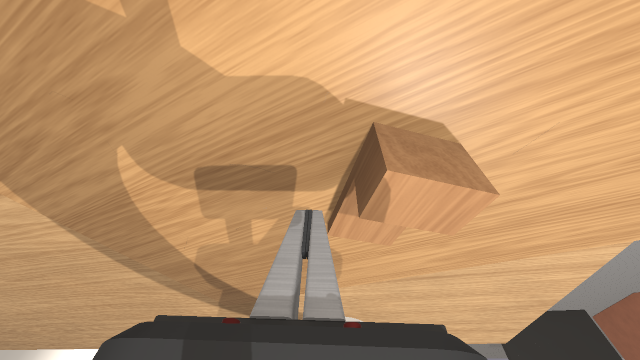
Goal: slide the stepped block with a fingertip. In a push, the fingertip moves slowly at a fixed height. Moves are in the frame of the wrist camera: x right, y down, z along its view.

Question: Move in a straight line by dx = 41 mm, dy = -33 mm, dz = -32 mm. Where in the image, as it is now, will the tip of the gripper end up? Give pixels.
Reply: (409, 142)

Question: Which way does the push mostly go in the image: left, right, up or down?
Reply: right

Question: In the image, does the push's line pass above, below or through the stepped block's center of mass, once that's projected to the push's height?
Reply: Above it

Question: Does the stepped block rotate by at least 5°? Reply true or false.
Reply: true
